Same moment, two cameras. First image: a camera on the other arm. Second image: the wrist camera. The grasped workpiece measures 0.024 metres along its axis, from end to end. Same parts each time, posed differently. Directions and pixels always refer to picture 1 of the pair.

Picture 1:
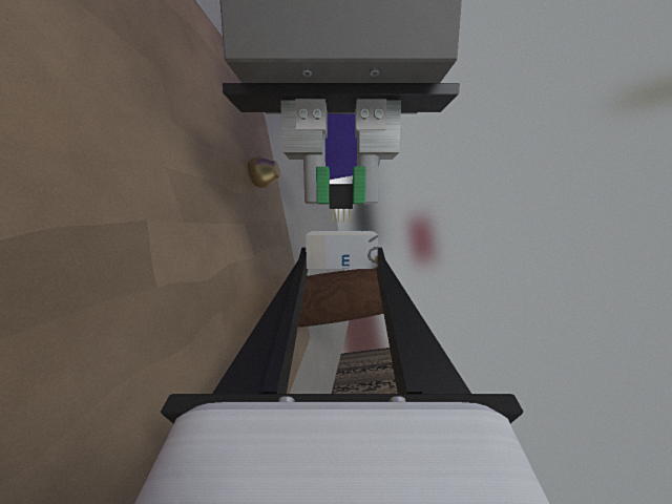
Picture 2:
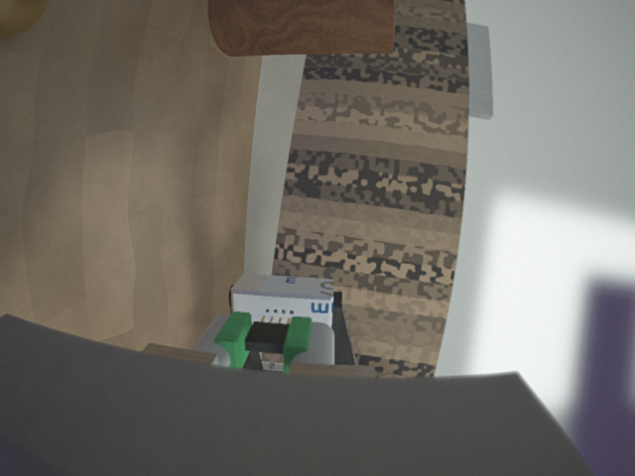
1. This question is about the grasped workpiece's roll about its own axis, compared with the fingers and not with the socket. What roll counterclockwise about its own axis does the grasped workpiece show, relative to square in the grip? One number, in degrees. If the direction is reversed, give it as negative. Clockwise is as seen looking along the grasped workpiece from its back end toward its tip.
0
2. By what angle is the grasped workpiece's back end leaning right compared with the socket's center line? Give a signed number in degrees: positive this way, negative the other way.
0

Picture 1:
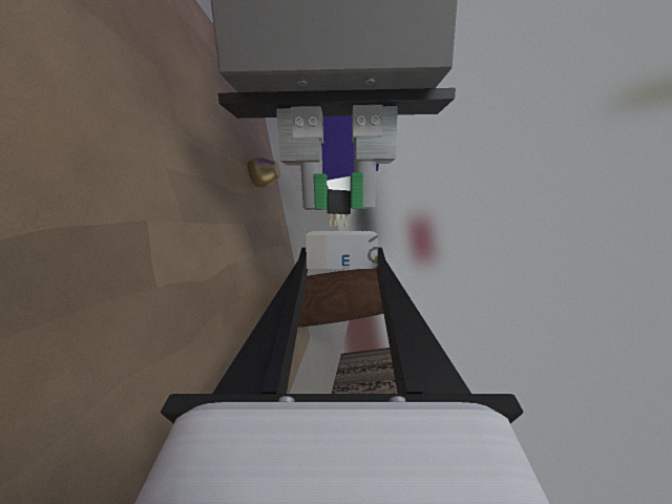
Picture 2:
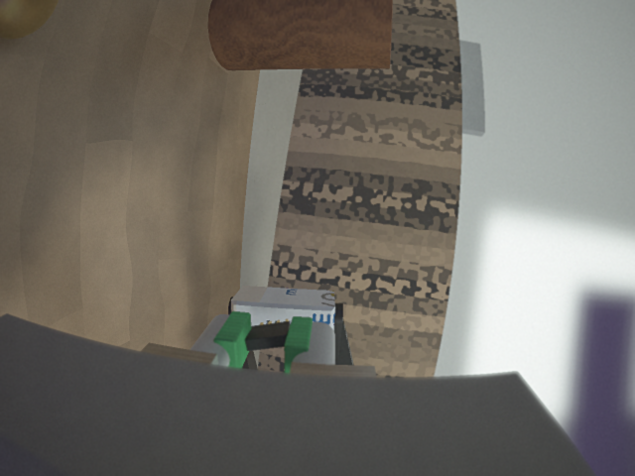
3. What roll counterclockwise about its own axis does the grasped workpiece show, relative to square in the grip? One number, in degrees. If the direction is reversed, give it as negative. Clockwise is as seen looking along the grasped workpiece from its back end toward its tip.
12
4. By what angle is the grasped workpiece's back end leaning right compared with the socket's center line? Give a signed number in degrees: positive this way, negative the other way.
2

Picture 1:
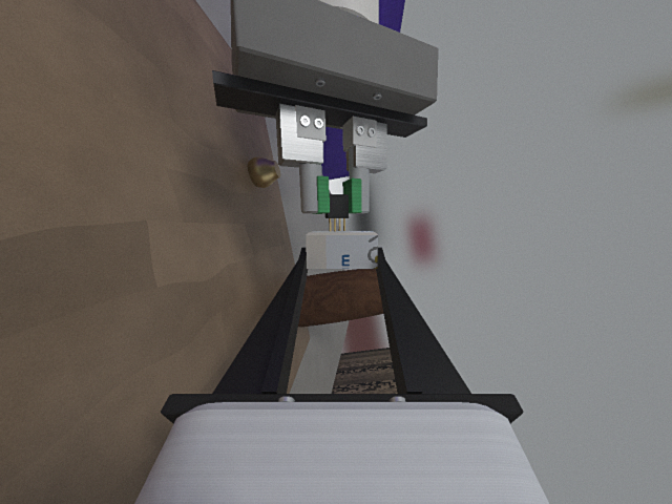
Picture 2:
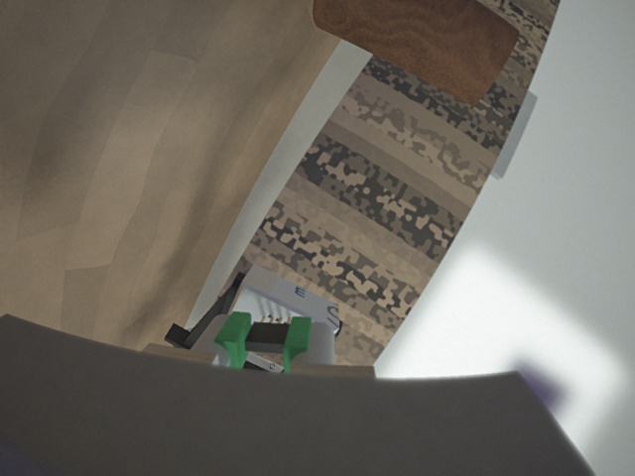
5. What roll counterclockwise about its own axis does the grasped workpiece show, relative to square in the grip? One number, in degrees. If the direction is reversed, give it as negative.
1
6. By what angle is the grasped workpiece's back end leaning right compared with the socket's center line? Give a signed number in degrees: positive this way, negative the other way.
-1
